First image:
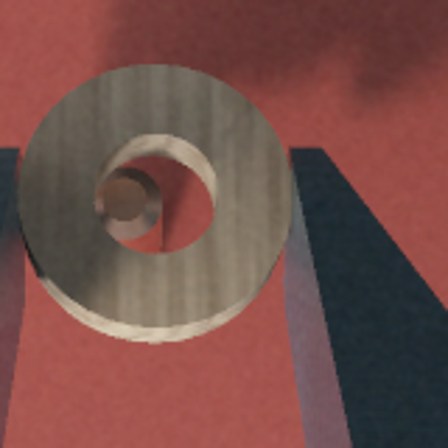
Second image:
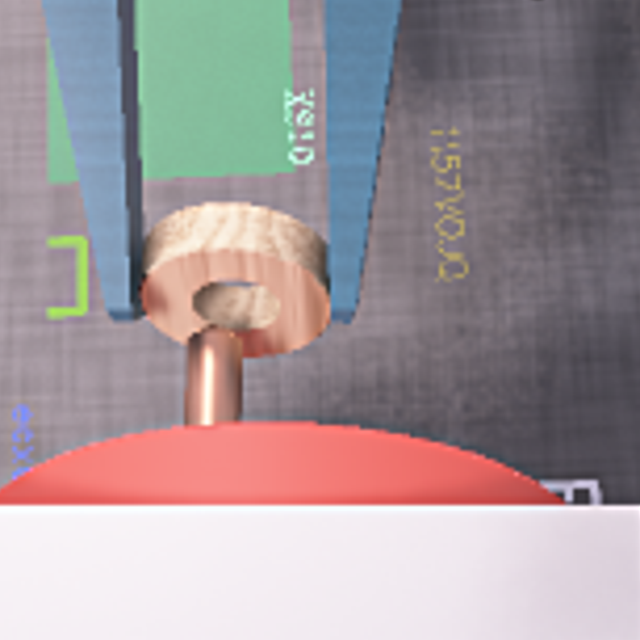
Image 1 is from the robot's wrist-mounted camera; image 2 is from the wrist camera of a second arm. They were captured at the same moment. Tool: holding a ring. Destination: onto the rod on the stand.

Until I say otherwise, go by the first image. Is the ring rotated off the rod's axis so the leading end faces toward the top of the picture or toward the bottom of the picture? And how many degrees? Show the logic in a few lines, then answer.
Leading end at [153, 213]
10 mm back along its center line: [157, 181]
If it were straight, that would be at [153, 188]
The difference has a component of 7.9 px toward the top of the picture
At about 11.38 px/mm, that's 7.9 / 11.38 = 0.7 mm
Its rear end leans asin(0.7 / 10) = 4° that way, so its leading end points toward the bottom of the picture
Answer: down, 4 degrees

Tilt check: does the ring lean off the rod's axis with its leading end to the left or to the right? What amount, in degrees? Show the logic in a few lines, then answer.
Leading end at [153, 213]
10 mm back along its center line: [157, 181]
If it were straight, that would be at [153, 188]
The difference has a component of 4.0 px to the right
At about 11.69 px/mm, that's 4.0 / 11.69 = 0.3 mm
Its rear end leans asin(0.3 / 10) = 2° that way, so its leading end points to the left
Answer: left, 2 degrees

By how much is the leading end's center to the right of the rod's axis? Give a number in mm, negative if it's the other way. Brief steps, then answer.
Leading end at [153, 213], rod at [124, 199]
Gap along the axis ≈ 2.8 mm
Pushed straight on, it lands at [153, 219]
Its miss has a component of 29.5 px to the right
Scale that way ≈ 10.82 px/mm
Offset = 29.5 / 10.82 = 2.7 mm
Answer: 2.7

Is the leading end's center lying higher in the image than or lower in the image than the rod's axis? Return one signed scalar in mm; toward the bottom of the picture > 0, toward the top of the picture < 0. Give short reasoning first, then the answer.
Leading end at [153, 213], rod at [124, 199]
Gap along the axis ≈ 2.8 mm
Pushed straight on, it lands at [153, 219]
Its miss has a component of 19.7 px toward the bottom of the picture
Scale that way ≈ 10.56 px/mm
Offset = 19.7 / 10.56 = 1.9 mm
Answer: 1.9

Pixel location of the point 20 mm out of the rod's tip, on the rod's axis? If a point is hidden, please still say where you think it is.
[120, 146]

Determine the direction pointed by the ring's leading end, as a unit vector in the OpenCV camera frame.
[-0.08, 0.27, 0.96]

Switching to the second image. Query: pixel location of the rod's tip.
[215, 333]

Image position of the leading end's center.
[236, 305]

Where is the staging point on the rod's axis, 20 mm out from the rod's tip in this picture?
[219, 192]

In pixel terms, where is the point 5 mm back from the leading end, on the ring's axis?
[238, 271]

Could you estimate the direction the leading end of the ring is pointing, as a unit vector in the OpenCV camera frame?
[-0.02, 0.93, -0.36]

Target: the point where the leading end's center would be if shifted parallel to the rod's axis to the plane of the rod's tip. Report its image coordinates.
[235, 325]
